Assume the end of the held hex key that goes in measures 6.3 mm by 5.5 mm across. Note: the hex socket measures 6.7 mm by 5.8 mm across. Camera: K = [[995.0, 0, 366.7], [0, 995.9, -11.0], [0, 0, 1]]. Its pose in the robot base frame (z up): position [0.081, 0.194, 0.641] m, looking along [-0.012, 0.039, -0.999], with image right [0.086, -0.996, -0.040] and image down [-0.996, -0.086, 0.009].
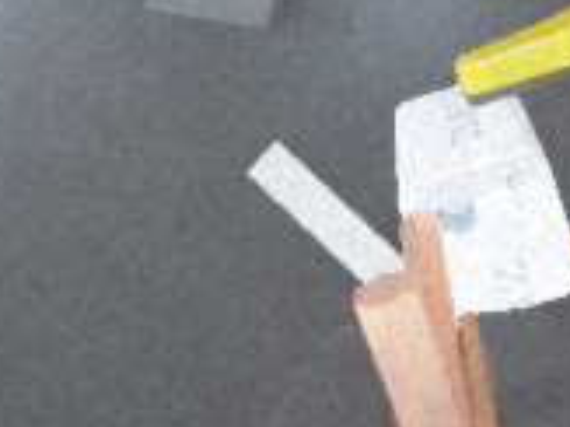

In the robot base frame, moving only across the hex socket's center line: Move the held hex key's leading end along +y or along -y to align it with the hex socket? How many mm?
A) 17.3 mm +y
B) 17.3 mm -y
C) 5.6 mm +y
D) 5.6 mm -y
D
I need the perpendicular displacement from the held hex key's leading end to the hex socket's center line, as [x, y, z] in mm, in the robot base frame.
[0.9, -5.6, -0.1]
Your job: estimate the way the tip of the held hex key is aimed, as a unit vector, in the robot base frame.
[0.17, 0.05, -0.98]
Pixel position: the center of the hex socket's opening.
(458, 215)
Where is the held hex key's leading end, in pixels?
(421, 225)
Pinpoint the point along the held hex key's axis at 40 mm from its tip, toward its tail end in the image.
(440, 379)
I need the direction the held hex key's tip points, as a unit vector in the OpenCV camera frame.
[0.00, -0.18, 0.98]
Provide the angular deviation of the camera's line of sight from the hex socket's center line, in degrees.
24.2 deg
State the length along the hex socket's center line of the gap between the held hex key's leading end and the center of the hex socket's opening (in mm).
2.8 mm
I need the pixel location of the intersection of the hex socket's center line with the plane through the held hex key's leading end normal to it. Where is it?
(459, 223)
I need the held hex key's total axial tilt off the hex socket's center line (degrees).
0.8 deg
